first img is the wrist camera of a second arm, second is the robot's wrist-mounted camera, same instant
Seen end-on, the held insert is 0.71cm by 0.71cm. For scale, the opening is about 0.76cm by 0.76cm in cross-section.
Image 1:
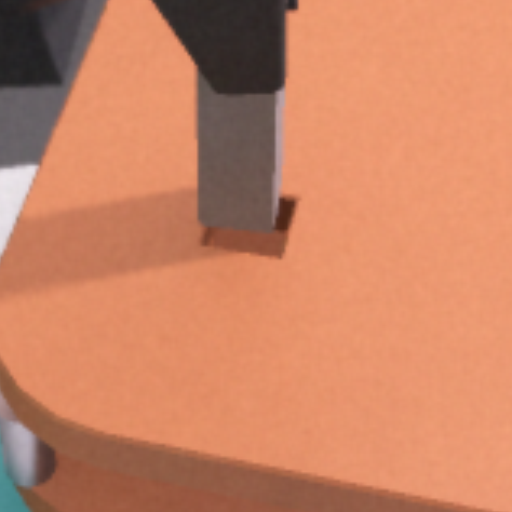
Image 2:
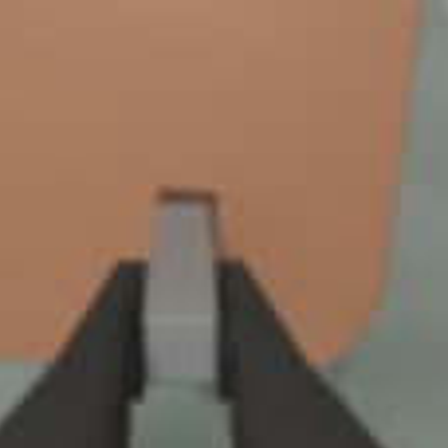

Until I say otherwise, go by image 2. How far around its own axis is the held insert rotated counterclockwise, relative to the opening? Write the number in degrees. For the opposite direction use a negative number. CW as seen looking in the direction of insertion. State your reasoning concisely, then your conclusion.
Across its leading end, its midline runs from [153, 229] to [207, 229]
Matched to the opening, that would run from [153, 227] to [207, 232]
So it's rolled about 5° counterclockwise
Answer: 5
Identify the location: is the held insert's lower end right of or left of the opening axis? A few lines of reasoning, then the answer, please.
Leading end at [180, 229], opening at [185, 219]
Gap along the axis ≈ 1.4 mm
Pushed straight in, it lands at [180, 226]
Its miss has a component of 5.2 px left
Scale that way ≈ 7.63 px/mm
Offset = 5.2 / 7.63 = 0.7 mm
Answer: left
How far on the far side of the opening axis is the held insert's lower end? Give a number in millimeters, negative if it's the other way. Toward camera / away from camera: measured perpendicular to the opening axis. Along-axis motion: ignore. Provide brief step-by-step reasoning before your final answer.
Image 2: leading end at [180, 229], opening at [185, 219]
Image 1: leading end at [240, 204], opening at [249, 220]
Let g be the gap along the axis, d the offset away from image 2's camera, and s the offset to the right in image 2
s ≈ -0.7 mm
In image 2 it looks 1.3 mm out along the axis: 0.32 g + 0.95 d + 0.01 s = 1.3
In image 1 it looks 1.5 mm out along the axis: 0.66 g + 0.09 d - 0.75 s = 1.5
Solving: g = 1.4 mm, d = 0.9 mm
Answer: 0.9
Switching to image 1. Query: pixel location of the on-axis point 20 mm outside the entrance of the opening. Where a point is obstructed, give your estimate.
[249, 71]
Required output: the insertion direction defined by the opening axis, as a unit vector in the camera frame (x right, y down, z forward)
[0.04, 0.70, 0.71]
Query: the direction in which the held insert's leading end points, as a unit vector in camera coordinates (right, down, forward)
[0.03, 0.70, 0.71]
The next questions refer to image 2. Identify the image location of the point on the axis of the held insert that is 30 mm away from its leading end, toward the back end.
[180, 325]
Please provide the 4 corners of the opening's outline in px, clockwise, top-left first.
[159, 189], [217, 194], [211, 249], [154, 244]
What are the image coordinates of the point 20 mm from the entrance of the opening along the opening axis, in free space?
[186, 276]
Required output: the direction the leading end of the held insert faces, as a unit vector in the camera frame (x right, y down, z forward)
[0.00, -0.21, 0.98]
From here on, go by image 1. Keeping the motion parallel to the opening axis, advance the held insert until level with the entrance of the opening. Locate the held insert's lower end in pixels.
[240, 214]
